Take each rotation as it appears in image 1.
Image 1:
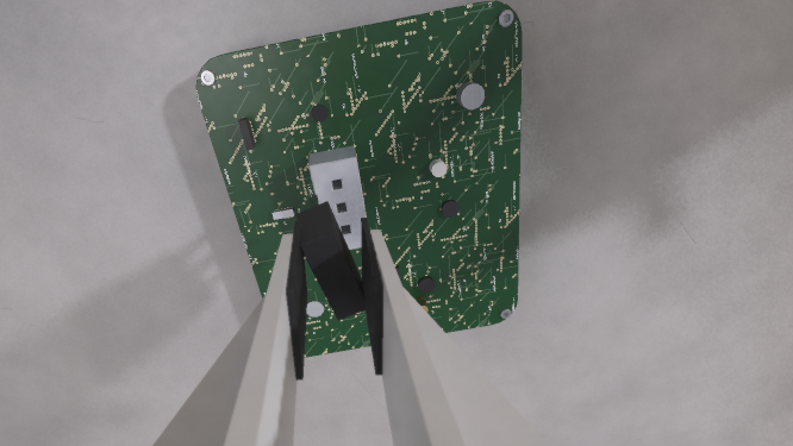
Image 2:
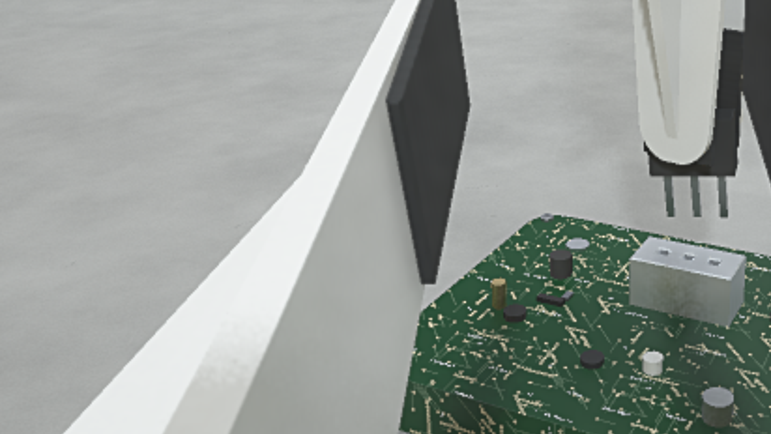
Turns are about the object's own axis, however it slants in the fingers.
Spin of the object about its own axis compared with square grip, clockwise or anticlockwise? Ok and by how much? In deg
Anticlockwise, 19.2°
